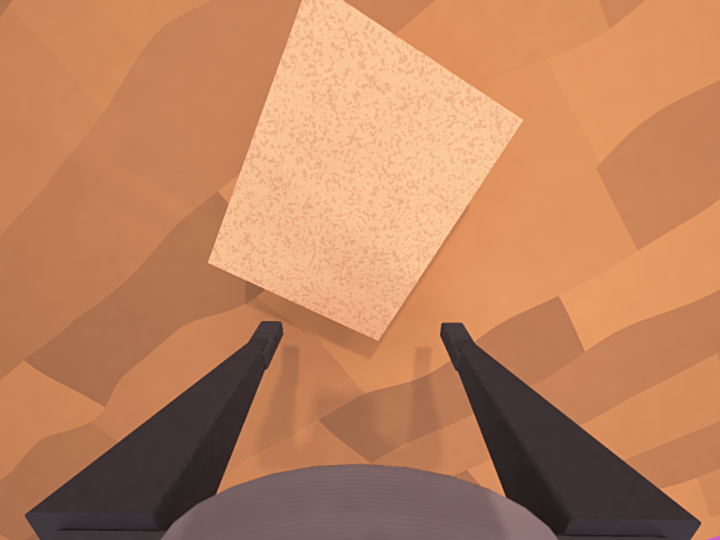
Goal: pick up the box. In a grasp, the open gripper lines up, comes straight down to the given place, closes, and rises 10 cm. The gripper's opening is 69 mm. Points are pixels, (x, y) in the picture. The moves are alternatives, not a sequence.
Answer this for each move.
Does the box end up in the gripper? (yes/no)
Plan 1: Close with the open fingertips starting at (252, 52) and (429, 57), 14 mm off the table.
no
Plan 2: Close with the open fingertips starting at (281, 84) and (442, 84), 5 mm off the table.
no
